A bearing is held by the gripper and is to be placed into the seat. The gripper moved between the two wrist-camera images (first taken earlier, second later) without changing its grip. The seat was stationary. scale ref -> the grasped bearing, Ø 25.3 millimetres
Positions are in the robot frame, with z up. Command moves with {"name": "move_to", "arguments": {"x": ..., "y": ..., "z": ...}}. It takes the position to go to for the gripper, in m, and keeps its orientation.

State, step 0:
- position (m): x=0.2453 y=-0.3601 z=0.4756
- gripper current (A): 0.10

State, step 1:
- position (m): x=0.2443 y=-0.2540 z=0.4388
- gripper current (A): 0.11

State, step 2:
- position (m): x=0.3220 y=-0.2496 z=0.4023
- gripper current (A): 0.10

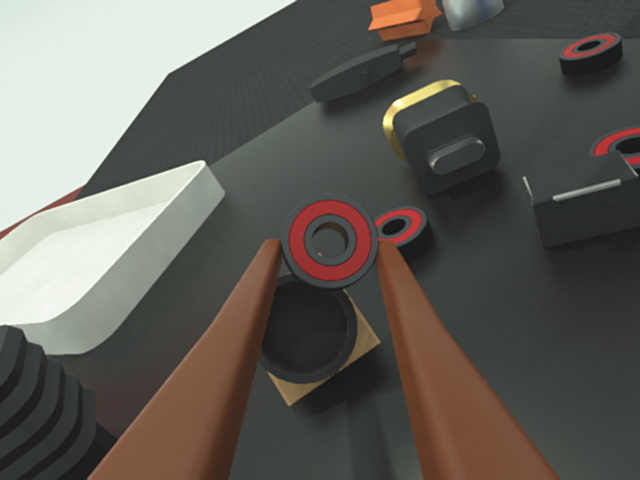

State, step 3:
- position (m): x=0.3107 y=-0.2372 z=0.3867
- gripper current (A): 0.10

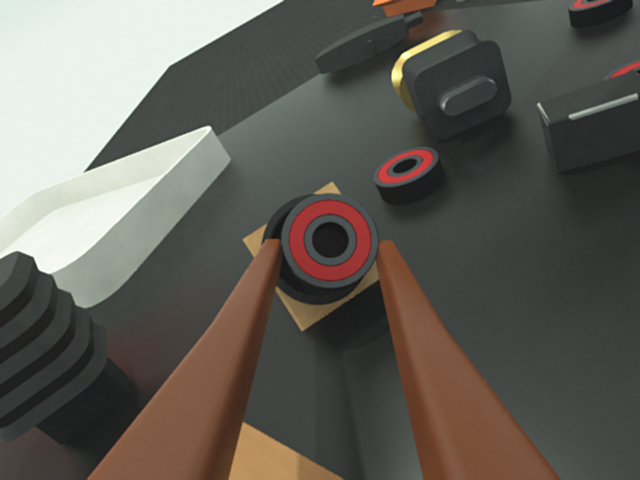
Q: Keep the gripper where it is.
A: {"name": "move_to", "arguments": {"x": 0.3107, "y": -0.2372, "z": 0.3867}}
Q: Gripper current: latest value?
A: 0.10 A
